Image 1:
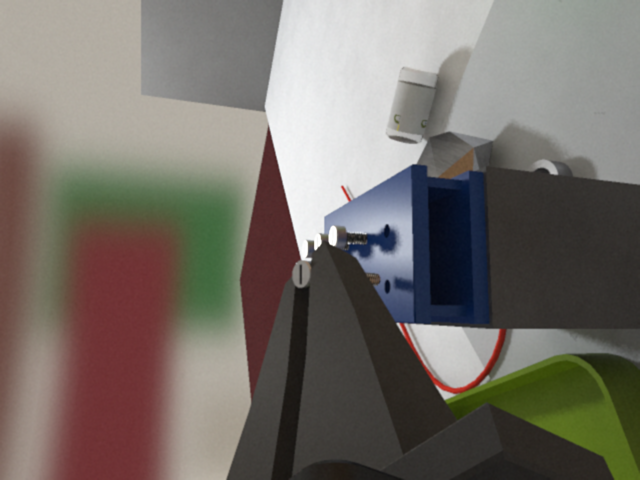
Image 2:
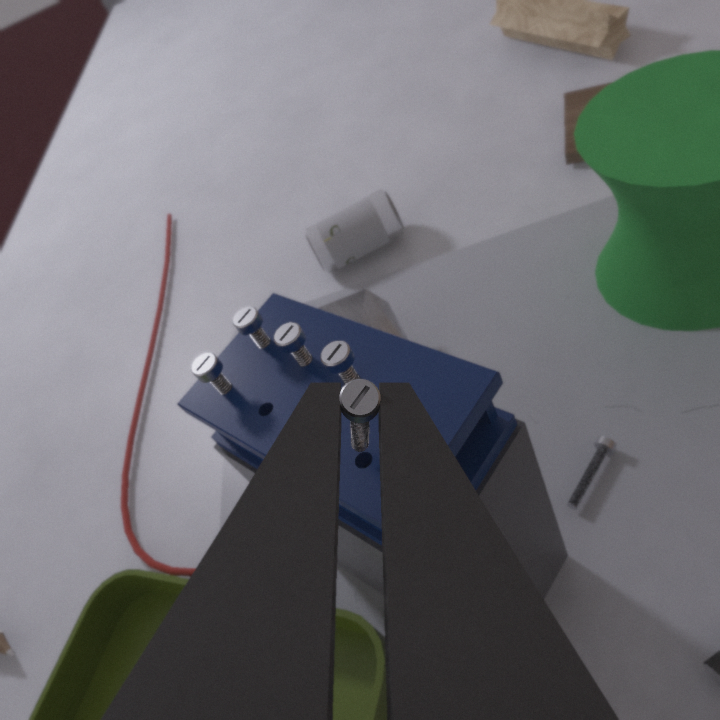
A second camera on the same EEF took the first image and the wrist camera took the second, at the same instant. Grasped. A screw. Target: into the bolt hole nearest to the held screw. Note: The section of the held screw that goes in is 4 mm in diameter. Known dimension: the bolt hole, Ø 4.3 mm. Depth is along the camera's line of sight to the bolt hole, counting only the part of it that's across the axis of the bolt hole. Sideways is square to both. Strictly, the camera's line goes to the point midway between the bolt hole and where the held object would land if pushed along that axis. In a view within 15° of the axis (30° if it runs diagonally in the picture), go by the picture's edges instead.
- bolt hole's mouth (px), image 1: [387, 286]
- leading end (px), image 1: [375, 279]
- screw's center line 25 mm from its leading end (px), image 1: [315, 275]
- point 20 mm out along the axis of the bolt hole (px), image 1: [323, 284]
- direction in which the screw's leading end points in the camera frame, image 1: [0.73, 0.10, 0.68]
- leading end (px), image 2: [360, 443]
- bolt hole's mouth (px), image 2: [363, 460]
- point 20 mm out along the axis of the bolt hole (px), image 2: [329, 412]
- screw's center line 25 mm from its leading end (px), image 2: [360, 406]
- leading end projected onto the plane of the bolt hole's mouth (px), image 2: [364, 450]
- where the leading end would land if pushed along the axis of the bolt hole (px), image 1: [385, 280]
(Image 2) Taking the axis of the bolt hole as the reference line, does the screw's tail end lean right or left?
right
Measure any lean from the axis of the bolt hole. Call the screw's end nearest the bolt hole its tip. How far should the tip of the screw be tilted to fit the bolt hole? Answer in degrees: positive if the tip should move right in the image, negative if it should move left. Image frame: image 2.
+9°
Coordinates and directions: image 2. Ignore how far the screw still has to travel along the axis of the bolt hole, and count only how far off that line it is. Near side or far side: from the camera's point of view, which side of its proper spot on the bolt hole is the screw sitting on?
Far side
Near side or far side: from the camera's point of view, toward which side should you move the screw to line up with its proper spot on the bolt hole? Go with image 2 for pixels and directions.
Near side
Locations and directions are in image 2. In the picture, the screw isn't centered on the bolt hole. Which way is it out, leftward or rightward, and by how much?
Rightward, 1.5 mm
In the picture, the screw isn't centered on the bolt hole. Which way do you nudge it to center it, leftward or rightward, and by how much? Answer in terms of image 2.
Leftward, 1.5 mm
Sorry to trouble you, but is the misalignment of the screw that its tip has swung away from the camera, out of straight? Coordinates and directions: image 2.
Yes
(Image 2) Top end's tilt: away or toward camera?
toward
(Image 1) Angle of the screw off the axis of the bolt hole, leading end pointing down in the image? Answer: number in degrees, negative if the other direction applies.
1
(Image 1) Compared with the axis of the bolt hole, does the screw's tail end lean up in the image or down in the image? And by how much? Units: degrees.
up, 1 degree
